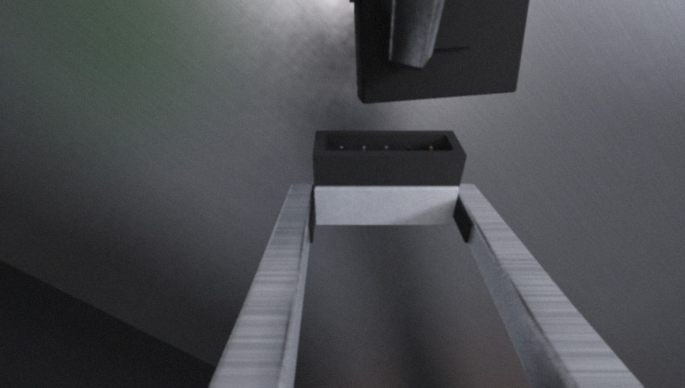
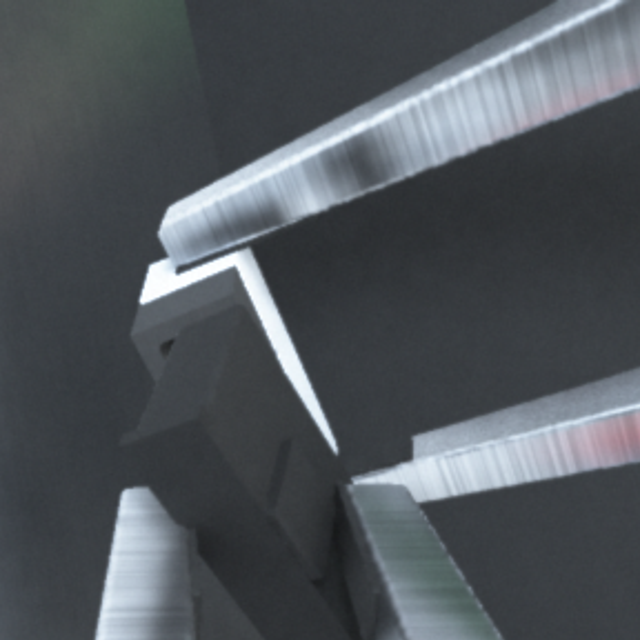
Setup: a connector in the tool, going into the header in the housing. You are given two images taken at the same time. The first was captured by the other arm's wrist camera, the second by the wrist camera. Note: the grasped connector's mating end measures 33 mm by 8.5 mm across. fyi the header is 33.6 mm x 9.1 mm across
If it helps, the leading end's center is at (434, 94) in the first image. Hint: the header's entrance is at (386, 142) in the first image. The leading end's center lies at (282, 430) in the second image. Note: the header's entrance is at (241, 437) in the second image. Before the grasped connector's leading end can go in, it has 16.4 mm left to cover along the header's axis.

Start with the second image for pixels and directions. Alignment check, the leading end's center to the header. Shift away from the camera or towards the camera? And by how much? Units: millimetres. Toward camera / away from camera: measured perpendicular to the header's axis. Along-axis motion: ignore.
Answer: Away, 11.3 mm
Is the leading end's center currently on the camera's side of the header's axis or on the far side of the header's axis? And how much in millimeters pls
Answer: Camera's side, 11.3 mm
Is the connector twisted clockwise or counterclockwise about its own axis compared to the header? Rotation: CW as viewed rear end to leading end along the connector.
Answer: Counterclockwise
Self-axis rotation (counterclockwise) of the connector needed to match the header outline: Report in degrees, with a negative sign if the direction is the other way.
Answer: -6
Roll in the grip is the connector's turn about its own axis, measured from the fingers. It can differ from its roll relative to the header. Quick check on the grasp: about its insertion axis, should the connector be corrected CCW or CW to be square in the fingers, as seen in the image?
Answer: CW
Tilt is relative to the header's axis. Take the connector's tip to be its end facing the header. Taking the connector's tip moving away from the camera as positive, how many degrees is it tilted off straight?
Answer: -8°
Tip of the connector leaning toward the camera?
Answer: Yes
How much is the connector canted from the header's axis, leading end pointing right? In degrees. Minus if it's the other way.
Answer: +8
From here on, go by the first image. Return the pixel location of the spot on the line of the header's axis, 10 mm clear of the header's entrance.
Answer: (389, 106)
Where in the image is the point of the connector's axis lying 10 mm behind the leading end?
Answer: (436, 45)
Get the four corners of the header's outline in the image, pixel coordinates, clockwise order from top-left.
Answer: (324, 134), (446, 134), (454, 150), (323, 150)
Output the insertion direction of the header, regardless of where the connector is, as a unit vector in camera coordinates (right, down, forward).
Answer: [0.00, 0.81, 0.59]
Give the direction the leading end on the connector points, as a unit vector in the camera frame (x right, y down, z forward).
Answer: [0.06, 0.90, 0.43]
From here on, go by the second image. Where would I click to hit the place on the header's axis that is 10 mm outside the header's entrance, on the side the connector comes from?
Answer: (238, 479)
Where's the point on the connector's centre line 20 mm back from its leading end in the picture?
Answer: (250, 553)
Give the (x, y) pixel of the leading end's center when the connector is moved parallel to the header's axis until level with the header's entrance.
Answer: (282, 362)
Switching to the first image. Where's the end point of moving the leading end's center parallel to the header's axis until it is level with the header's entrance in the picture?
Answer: (424, 159)
